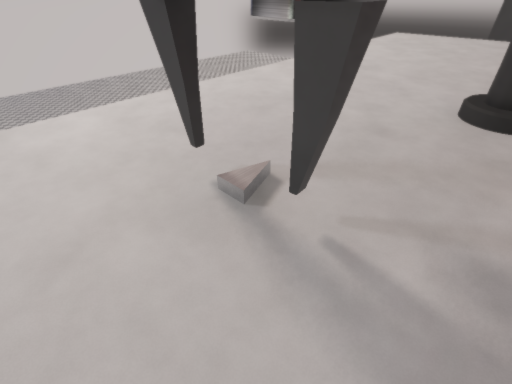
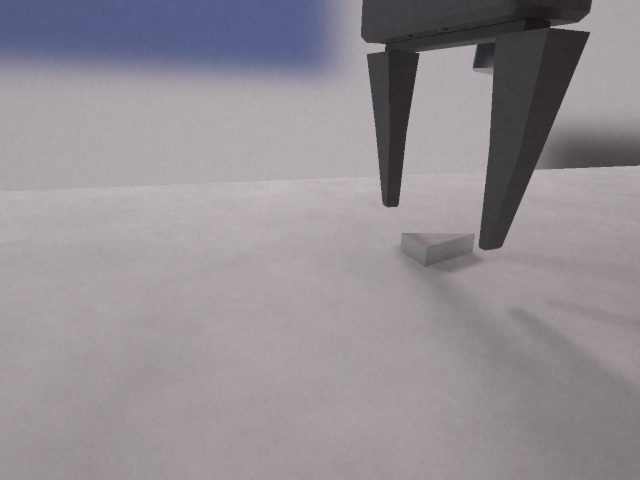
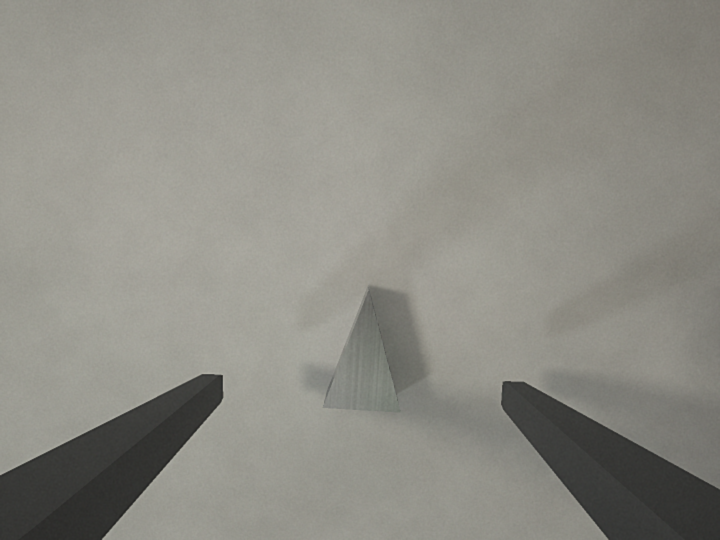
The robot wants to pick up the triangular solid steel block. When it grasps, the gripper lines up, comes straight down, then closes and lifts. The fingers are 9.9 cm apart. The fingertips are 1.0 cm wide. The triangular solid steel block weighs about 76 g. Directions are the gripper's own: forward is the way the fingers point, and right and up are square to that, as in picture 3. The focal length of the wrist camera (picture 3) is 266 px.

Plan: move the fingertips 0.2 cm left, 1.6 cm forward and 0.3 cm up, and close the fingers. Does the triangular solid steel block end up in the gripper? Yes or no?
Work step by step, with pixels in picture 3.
Open fingertips: (237, 360) and (476, 365)
Their height above the table: 0.6 cm
Way in: clear.
The fingers overlap it by 0.7 cm from their tips.
Width at the pads: 2.3 cm
Once gripped, the pads press on it about 20° from head-on.
Weight: about 76 g
Center of mass: (363, 363), 0.0 cm horizontally from the middle of where it's gripped
The pads can hold that.
Answer: Yes

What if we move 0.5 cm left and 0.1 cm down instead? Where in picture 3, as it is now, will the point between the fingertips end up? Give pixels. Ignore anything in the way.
(347, 391)
